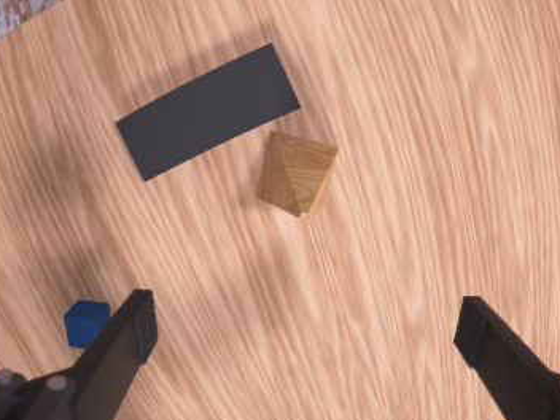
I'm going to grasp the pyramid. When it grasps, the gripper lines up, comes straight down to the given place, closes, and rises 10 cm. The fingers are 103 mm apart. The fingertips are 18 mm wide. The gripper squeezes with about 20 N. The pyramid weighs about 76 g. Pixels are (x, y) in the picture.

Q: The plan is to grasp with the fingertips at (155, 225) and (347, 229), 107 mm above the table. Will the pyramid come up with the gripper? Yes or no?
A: No
